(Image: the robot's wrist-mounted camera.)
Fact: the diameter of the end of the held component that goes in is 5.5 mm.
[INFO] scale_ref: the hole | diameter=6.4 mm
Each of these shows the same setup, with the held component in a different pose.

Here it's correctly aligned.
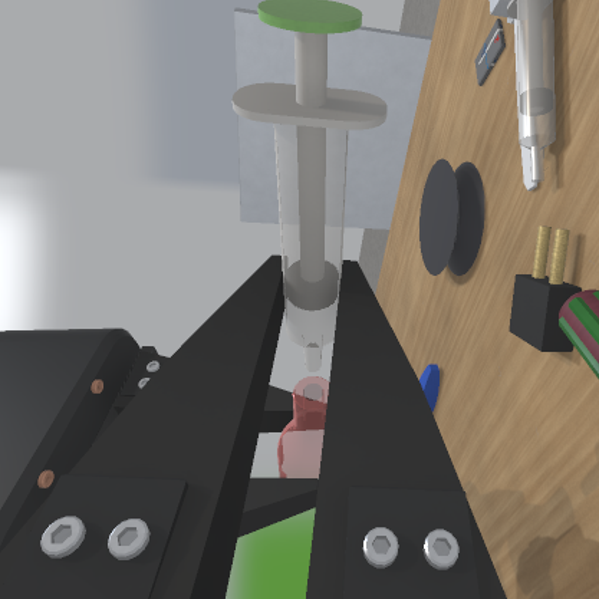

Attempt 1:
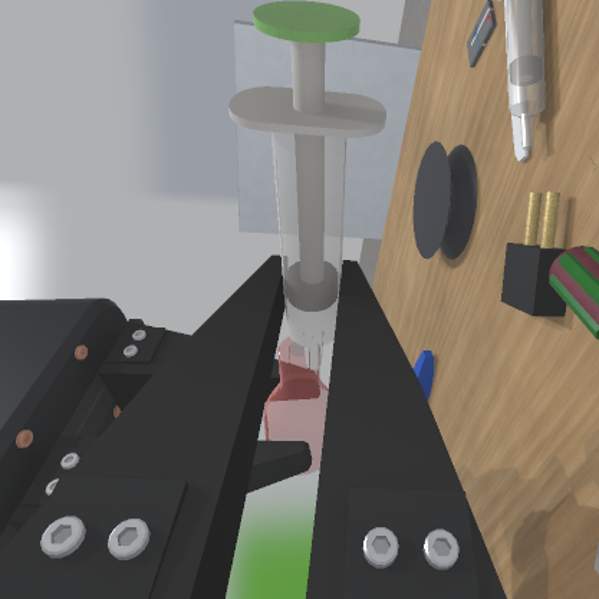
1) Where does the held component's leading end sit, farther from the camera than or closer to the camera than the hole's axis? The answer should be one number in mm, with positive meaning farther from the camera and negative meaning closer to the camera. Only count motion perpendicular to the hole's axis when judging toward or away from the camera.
-6.1
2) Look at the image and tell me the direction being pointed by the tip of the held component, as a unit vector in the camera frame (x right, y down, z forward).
[-0.09, 0.73, 0.68]

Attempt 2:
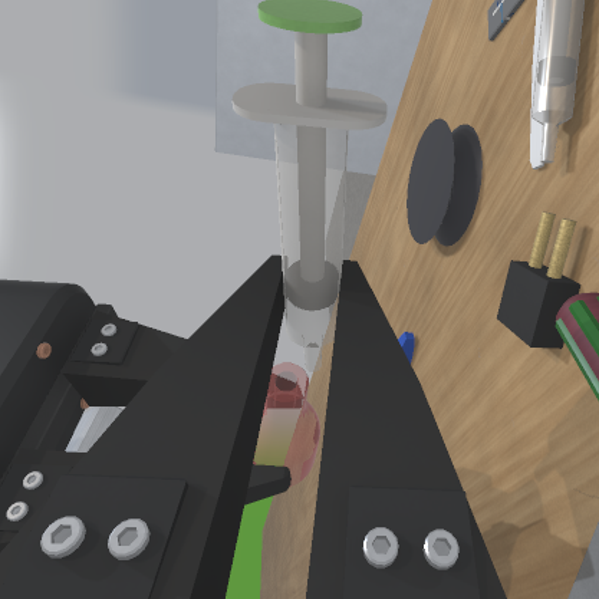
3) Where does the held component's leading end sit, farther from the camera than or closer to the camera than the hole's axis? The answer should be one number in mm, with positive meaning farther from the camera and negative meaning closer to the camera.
+5.3
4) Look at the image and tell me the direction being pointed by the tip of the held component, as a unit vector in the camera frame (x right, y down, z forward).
[-0.09, 0.76, 0.65]

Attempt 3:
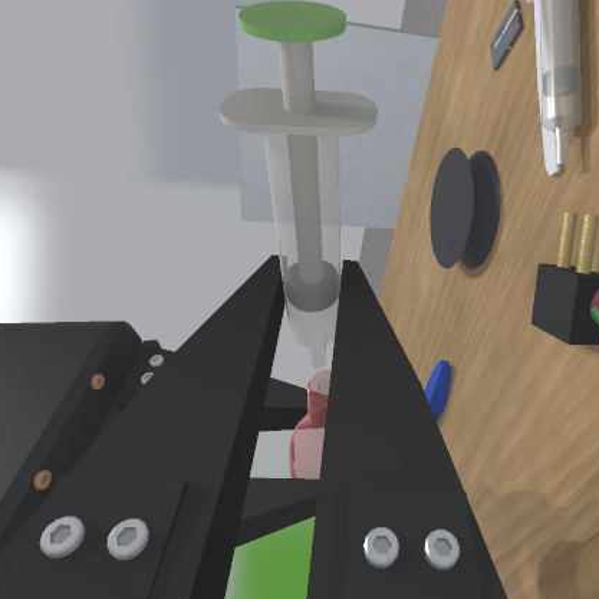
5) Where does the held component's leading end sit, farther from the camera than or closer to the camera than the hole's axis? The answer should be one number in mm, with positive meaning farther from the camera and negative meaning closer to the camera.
+6.6
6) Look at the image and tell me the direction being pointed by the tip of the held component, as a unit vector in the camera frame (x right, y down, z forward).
[-0.05, 0.73, 0.68]

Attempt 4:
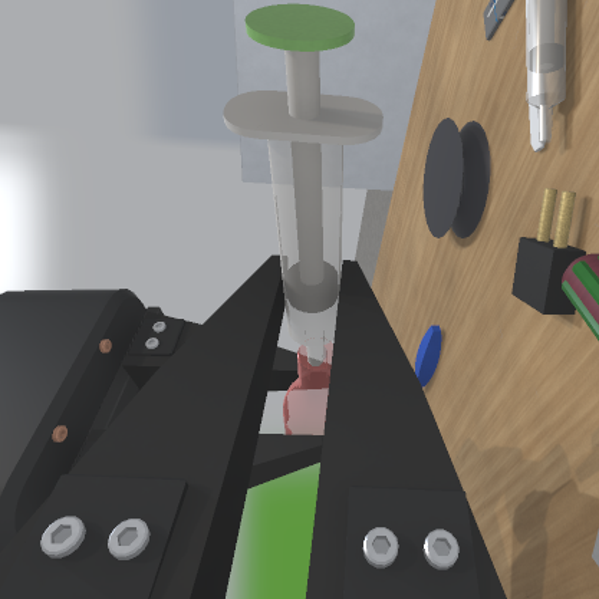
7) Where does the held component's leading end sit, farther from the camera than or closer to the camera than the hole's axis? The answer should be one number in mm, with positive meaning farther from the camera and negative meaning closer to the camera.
-6.4
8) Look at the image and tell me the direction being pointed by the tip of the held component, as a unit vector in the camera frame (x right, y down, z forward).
[-0.08, 0.70, 0.71]

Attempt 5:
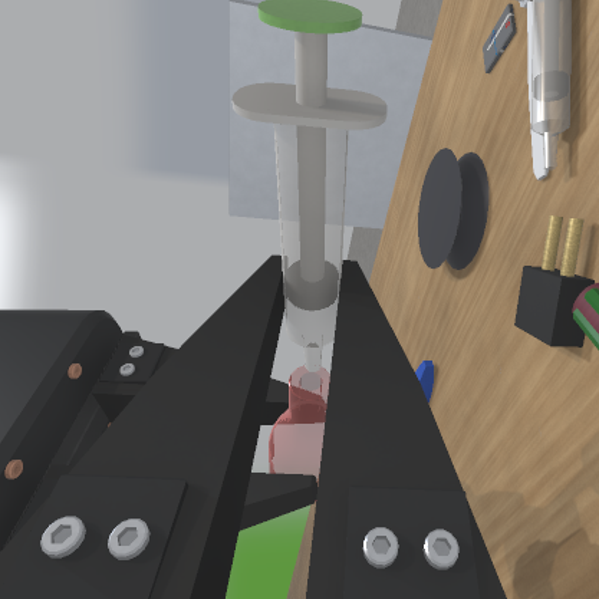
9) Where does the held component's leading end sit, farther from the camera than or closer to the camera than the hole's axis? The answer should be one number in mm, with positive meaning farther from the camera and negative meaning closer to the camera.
+4.2
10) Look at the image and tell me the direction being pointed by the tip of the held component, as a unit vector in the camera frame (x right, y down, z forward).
[-0.09, 0.76, 0.65]
